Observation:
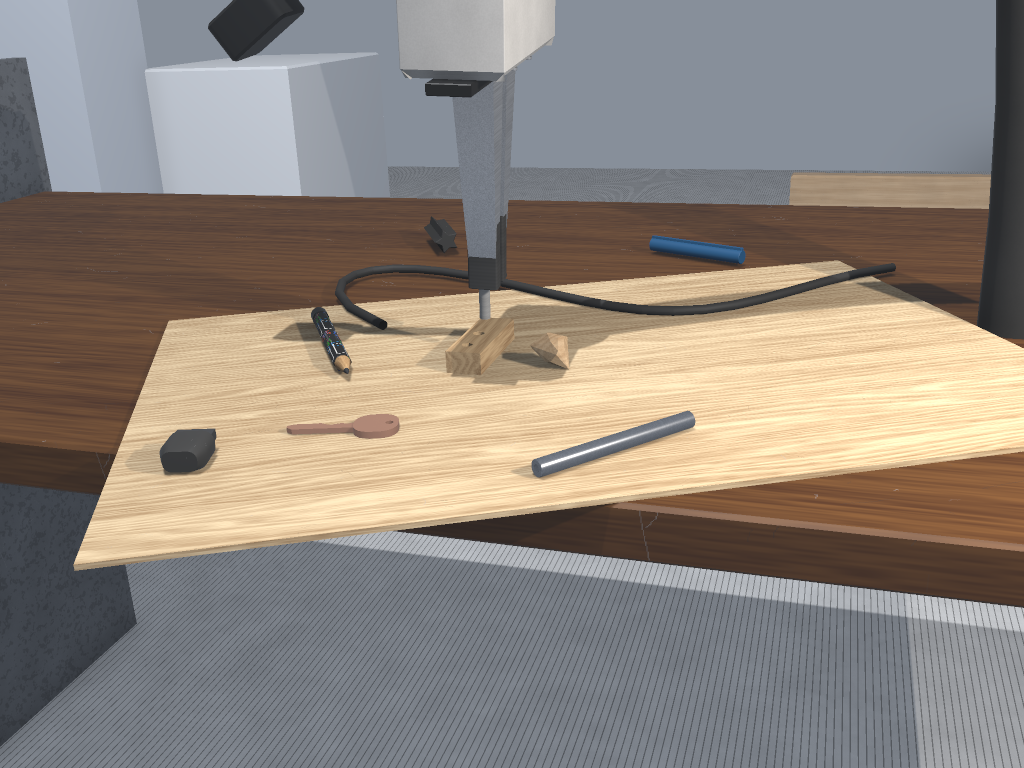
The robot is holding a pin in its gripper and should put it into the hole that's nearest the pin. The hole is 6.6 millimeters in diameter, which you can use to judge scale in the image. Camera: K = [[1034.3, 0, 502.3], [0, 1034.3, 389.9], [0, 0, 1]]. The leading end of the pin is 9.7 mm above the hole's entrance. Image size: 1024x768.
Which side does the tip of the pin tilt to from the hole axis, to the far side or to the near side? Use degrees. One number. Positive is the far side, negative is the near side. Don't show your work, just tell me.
6

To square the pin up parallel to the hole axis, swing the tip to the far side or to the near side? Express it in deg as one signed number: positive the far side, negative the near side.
-6

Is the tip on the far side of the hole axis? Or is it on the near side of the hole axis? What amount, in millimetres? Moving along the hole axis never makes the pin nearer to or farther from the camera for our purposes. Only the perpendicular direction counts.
near side, 1 mm

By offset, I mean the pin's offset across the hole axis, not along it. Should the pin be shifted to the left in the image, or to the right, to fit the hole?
It should be shifted to the left.

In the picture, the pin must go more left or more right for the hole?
More left

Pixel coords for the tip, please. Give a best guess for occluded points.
(485, 317)

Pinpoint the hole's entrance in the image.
(478, 333)

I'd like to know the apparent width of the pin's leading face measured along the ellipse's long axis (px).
11 px

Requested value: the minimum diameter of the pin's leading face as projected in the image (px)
4 px

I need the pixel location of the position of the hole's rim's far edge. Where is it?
(478, 331)

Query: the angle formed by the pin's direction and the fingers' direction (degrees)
0 degrees

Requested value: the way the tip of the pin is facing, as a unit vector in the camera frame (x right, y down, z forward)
[0.01, 0.89, 0.45]

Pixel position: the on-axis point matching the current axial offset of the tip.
(478, 317)

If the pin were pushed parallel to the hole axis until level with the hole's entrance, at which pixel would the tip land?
(485, 333)
